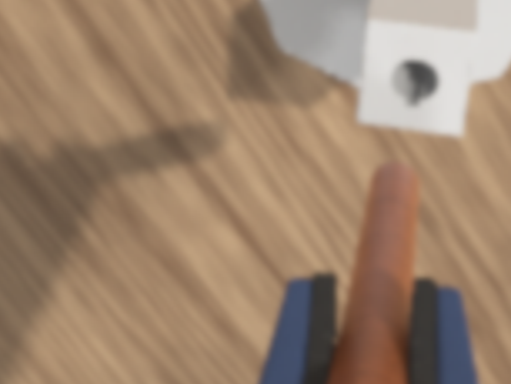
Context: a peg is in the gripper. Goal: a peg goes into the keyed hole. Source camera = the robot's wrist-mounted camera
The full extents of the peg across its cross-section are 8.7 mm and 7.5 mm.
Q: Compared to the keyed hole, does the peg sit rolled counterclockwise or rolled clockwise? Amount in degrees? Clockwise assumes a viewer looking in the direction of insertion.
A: counterclockwise, 3°

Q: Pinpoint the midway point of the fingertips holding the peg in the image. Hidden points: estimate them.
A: (373,315)

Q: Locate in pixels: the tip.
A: (394,185)

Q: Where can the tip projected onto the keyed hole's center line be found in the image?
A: (408,141)

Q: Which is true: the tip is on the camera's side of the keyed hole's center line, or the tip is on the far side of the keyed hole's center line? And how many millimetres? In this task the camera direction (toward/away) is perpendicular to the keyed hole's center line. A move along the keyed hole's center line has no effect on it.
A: far side, 8 mm

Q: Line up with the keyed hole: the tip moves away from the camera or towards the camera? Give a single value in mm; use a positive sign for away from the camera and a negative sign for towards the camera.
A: -8

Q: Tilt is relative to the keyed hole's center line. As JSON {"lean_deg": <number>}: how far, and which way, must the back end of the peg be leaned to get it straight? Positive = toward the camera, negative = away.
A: {"lean_deg": -23}

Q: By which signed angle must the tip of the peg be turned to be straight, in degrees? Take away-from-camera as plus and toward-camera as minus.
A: -23°

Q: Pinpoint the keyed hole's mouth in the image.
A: (414,80)

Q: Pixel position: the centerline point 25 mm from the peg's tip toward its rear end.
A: (387,236)

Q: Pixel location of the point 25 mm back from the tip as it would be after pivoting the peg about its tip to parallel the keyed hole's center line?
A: (380,302)

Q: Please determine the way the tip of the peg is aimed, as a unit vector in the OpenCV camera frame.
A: [0.08, -0.03, 1.00]

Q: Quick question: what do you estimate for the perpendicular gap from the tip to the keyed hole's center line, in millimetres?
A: 8 mm
